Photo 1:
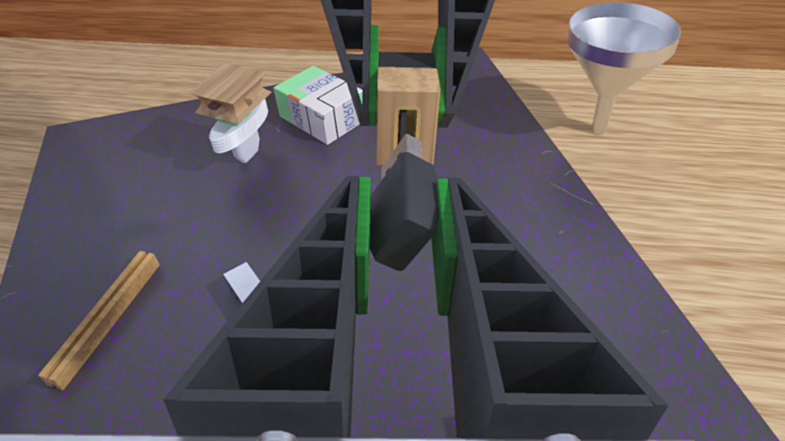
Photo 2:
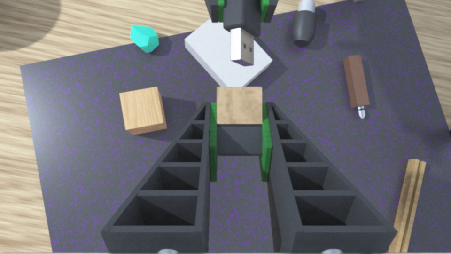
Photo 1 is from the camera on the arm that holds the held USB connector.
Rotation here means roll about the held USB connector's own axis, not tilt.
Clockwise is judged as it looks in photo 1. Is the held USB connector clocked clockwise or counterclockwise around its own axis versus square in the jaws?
clockwise
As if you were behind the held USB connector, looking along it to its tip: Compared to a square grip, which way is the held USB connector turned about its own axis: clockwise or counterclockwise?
clockwise
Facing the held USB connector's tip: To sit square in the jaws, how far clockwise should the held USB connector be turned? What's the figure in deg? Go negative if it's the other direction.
+29
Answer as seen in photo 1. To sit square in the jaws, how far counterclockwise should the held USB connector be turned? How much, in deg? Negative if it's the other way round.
+29
